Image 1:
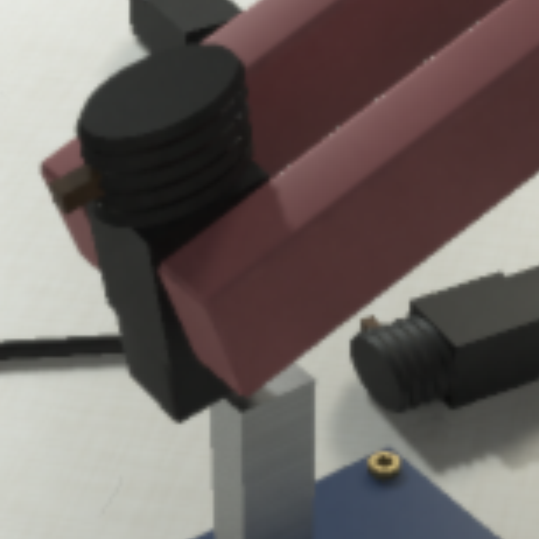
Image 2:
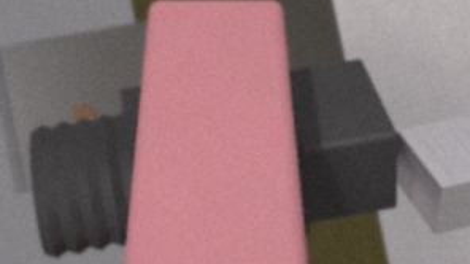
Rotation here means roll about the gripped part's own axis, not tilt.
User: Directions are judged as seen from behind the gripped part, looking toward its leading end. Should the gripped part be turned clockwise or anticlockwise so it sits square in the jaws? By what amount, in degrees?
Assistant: 0°

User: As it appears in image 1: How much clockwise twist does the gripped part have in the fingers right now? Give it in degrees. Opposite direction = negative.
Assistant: 0
